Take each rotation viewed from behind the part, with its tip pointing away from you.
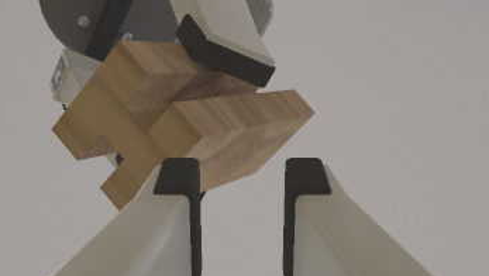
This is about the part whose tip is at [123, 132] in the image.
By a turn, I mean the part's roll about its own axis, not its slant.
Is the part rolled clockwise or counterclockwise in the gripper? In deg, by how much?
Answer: counterclockwise, 14°
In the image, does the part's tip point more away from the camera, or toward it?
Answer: toward
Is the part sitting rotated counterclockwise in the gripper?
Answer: yes
